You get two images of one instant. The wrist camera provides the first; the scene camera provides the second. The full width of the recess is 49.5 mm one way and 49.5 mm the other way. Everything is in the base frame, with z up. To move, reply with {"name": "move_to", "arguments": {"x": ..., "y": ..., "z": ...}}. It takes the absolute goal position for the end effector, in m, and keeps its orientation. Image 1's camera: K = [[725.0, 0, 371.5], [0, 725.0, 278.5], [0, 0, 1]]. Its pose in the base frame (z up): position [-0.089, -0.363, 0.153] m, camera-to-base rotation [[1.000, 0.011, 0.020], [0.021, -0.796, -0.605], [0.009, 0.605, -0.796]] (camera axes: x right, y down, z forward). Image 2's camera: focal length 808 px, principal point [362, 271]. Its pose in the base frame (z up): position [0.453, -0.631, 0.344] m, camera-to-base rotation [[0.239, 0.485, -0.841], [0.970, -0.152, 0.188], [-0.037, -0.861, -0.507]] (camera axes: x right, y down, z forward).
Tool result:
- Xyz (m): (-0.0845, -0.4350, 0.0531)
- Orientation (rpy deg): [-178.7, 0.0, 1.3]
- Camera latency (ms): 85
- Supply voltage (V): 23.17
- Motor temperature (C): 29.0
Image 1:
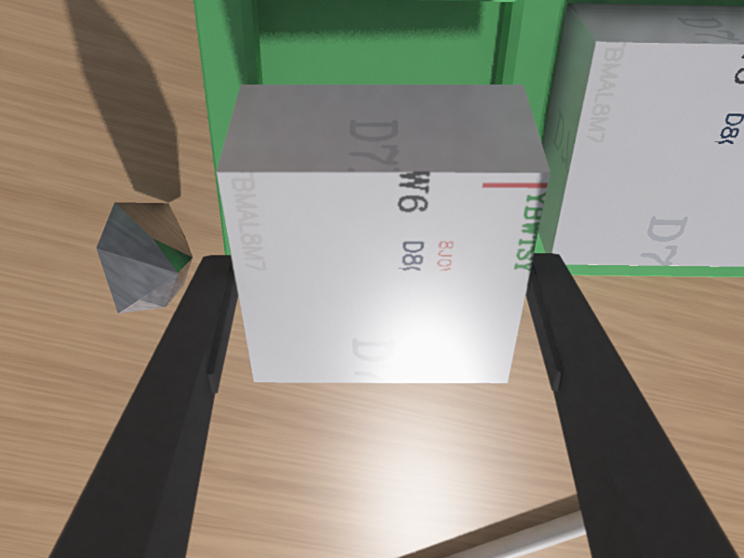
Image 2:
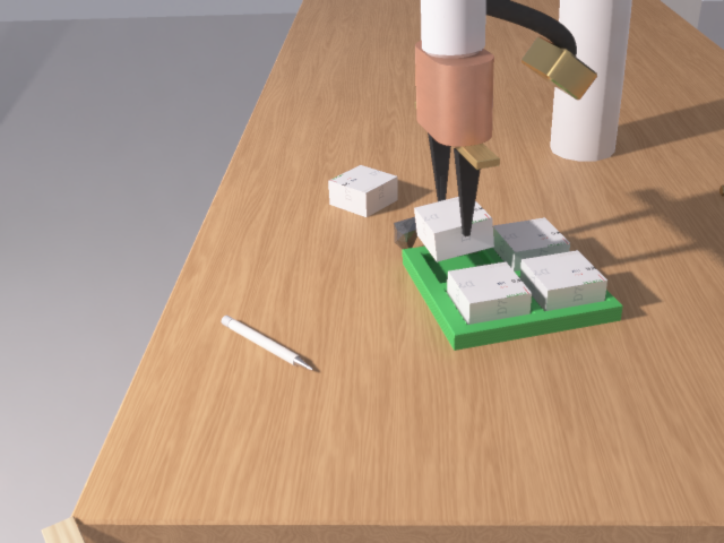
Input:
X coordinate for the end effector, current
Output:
-0.0845 m
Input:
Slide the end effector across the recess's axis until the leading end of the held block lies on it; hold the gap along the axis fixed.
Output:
{"name": "move_to", "arguments": {"x": -0.0846, "y": -0.4296, "z": 0.0531}}
